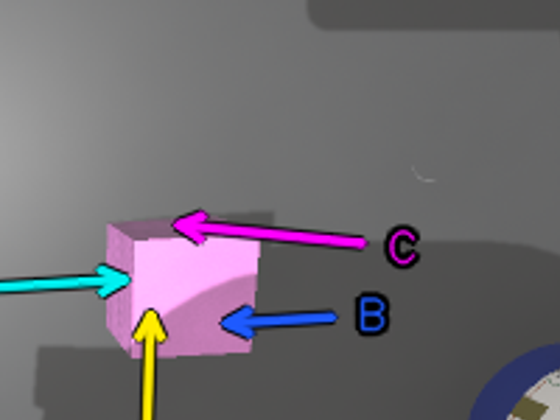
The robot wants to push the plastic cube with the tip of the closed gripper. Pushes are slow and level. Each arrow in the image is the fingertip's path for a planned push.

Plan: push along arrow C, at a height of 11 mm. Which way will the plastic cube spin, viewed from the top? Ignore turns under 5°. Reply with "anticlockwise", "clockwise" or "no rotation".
anticlockwise
